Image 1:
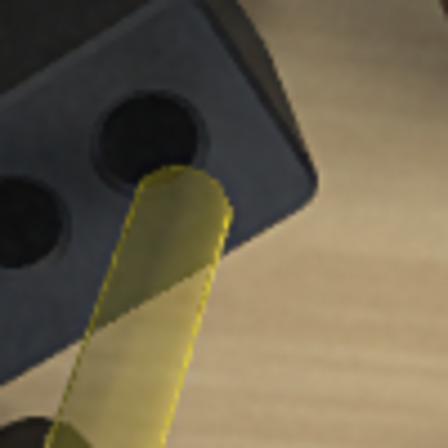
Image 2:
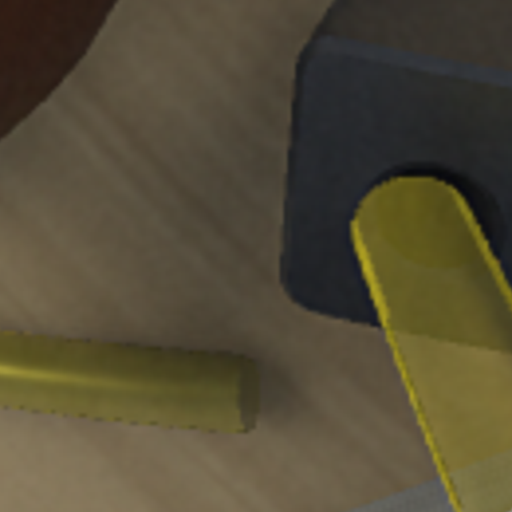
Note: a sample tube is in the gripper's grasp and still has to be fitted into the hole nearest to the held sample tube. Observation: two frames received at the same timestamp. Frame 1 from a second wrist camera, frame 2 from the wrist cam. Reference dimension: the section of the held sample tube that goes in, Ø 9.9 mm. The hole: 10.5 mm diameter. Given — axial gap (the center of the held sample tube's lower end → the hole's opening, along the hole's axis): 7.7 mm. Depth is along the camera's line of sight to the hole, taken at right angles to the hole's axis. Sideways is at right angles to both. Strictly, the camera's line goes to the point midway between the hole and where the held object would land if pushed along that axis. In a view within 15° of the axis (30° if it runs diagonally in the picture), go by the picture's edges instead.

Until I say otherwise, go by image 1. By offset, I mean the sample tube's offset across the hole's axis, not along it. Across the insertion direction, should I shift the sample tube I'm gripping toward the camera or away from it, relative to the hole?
I should shift it toward the camera.

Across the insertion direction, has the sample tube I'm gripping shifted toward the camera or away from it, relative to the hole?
It has shifted away from the camera.
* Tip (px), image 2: (410, 223)
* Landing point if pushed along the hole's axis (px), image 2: (426, 181)
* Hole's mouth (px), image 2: (432, 224)
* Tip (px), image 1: (184, 201)
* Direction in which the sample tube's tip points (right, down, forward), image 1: [0.29, -0.59, 0.75]
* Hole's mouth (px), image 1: (149, 145)

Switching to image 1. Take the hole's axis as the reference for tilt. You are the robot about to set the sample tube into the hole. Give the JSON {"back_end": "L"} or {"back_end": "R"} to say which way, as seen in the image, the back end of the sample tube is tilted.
{"back_end": "L"}

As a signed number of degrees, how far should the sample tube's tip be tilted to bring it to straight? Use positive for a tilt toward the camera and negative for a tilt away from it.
-11°

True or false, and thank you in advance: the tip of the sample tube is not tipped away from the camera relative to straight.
True
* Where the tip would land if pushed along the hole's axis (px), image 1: (178, 172)
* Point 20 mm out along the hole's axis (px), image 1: (164, 223)
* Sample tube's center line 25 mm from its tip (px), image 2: (483, 390)
